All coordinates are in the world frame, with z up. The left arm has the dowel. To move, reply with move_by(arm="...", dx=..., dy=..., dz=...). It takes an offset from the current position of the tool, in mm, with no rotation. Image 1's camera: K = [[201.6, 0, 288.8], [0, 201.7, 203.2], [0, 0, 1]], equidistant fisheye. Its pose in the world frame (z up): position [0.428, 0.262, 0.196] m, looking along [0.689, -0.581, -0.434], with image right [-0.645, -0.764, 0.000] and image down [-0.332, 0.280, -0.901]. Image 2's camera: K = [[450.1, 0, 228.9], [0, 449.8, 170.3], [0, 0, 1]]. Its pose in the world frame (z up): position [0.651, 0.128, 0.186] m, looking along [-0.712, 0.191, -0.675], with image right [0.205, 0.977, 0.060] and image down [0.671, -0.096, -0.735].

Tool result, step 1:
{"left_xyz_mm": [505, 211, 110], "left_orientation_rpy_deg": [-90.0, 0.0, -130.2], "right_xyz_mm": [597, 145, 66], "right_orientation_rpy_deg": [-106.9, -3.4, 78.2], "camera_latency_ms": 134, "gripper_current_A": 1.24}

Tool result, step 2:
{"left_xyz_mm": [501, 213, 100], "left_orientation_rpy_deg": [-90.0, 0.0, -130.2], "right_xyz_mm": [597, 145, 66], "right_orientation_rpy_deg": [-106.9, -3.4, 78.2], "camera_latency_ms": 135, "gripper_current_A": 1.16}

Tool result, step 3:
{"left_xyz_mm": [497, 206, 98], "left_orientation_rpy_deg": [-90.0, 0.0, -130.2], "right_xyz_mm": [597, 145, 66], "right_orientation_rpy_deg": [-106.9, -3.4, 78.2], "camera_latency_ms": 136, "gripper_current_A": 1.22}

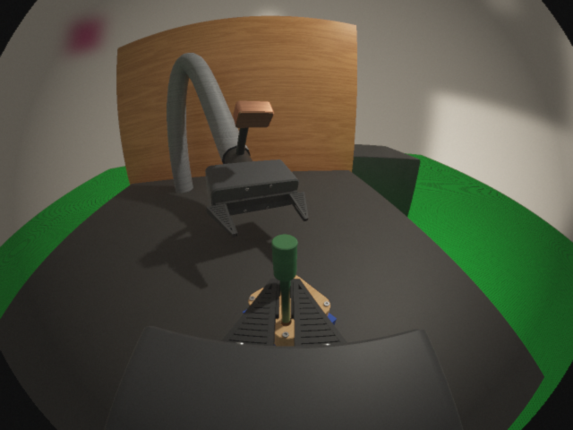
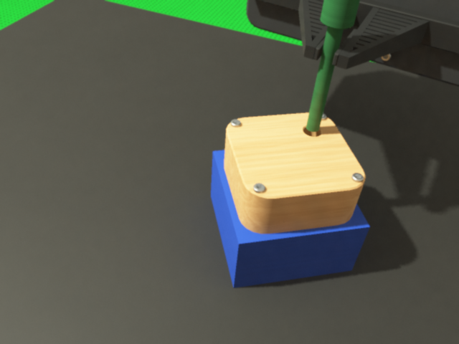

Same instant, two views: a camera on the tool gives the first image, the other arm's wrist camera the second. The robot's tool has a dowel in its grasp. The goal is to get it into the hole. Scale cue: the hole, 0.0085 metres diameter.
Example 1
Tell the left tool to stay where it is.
move_by(arm="left", dx=0, dy=0, dz=0)
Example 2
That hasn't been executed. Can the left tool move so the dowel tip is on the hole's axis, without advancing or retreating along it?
move_by(arm="left", dx=0, dy=0, dz=0)
